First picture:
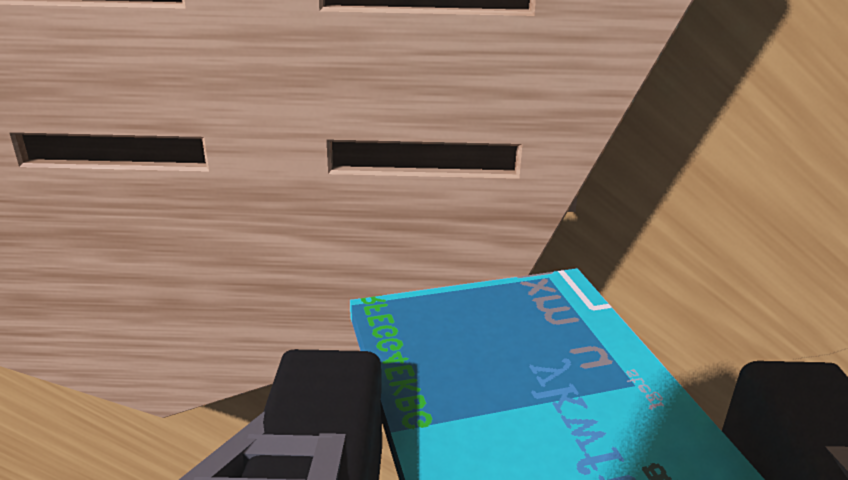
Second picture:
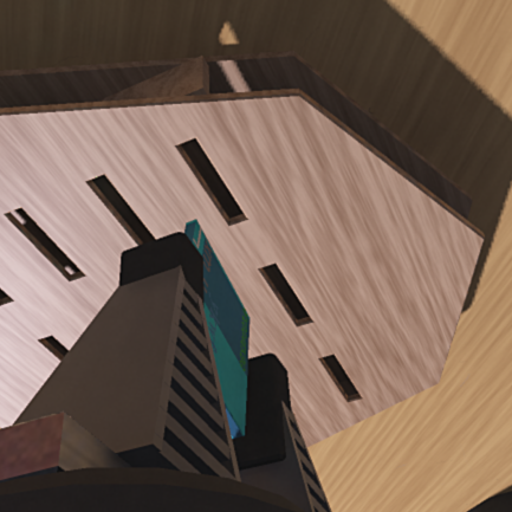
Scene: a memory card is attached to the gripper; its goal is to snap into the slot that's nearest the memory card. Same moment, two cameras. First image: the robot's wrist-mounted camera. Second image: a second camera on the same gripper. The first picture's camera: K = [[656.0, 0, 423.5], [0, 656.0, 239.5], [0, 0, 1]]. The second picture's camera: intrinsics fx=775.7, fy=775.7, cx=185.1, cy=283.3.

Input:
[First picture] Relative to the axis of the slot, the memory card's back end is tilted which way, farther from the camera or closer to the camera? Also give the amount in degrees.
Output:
farther, 3°
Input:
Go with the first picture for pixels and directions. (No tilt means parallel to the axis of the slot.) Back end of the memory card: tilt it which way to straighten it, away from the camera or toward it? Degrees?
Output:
Toward the camera, 3°
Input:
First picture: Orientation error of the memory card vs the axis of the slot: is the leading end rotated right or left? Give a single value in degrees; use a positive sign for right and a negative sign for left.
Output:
-16
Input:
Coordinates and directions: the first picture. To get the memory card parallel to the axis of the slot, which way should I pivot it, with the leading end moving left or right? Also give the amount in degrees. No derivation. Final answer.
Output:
right, 16°
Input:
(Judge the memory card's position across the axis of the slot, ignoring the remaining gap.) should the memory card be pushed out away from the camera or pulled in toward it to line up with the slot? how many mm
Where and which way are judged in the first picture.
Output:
pulled in toward the camera, 3.0 mm
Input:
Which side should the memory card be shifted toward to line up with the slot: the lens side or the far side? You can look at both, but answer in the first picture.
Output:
the lens side
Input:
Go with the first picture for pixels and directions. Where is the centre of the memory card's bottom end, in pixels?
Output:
(467, 291)
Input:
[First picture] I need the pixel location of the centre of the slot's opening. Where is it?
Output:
(423, 159)
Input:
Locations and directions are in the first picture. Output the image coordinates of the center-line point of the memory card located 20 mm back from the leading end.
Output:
(552, 436)
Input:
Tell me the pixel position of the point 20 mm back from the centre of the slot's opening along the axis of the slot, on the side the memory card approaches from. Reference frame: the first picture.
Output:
(420, 222)
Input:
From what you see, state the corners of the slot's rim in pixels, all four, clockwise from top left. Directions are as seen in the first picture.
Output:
(329, 142), (518, 147), (516, 175), (331, 171)
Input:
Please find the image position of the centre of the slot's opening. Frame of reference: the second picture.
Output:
(213, 184)
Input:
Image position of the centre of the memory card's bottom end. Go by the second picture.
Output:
(219, 271)
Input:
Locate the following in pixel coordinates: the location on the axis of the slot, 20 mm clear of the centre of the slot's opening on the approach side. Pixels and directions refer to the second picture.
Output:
(216, 252)
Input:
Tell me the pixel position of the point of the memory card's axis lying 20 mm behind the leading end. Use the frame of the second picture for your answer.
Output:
(212, 337)
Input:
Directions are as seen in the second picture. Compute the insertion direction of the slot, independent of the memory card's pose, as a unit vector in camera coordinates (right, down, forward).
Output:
[0.00, -0.77, 0.64]
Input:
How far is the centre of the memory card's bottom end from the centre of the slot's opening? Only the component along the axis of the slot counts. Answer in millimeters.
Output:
29.8 mm
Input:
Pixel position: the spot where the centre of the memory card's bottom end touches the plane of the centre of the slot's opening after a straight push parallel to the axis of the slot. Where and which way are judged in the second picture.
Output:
(215, 164)
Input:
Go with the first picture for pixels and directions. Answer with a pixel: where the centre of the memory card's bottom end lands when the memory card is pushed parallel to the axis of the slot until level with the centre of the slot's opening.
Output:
(458, 178)
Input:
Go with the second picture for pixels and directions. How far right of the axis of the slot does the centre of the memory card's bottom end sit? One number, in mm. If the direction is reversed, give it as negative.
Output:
0.5
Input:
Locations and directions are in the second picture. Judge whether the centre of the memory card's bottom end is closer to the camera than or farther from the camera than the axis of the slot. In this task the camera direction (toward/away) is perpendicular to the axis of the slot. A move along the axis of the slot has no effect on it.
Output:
closer
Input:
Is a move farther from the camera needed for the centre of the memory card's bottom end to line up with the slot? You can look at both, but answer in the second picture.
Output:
yes
